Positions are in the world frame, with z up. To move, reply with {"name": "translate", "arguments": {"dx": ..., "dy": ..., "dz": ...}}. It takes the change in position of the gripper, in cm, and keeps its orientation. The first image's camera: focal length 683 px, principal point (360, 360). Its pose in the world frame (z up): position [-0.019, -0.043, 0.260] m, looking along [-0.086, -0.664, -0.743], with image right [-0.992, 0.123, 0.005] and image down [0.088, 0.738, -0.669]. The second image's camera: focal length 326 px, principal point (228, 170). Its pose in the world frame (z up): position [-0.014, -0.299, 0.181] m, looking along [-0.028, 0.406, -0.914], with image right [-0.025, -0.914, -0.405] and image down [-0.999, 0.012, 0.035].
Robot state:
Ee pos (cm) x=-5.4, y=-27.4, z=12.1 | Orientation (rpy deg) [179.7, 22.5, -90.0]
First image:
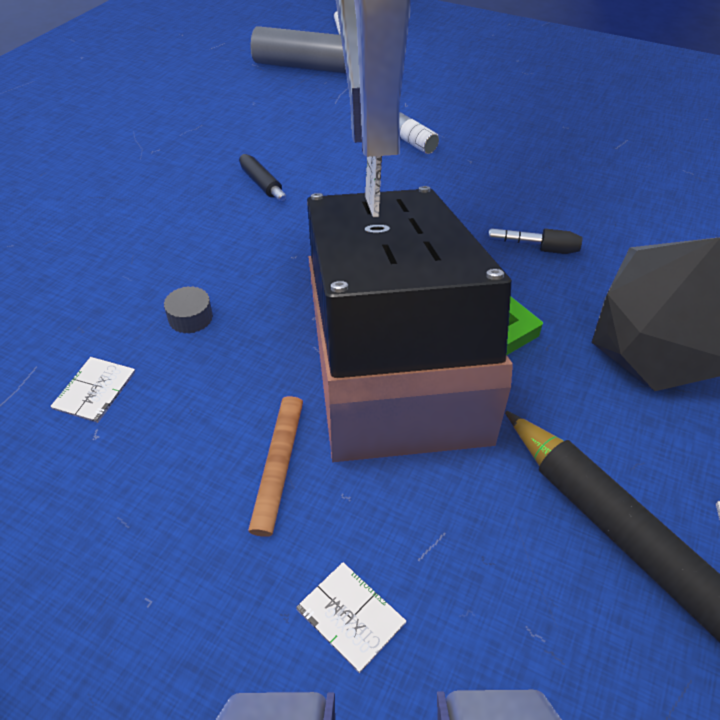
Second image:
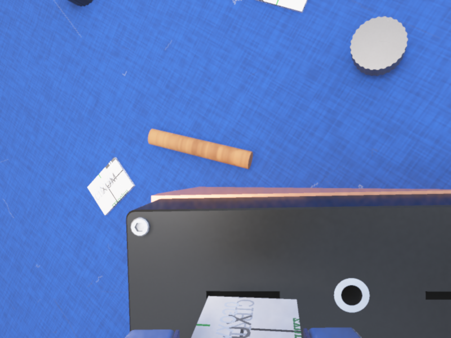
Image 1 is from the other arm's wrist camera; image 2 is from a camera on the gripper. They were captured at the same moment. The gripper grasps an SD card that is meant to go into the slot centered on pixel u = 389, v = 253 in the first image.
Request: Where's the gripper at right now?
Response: x=-5.4, y=-27.4, z=12.1
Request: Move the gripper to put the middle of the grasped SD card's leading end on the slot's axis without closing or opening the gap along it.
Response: {"name": "translate", "arguments": {"dx": -0.6, "dy": 0.3, "dz": 0.1}}
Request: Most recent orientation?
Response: [179.7, 22.5, -90.0]
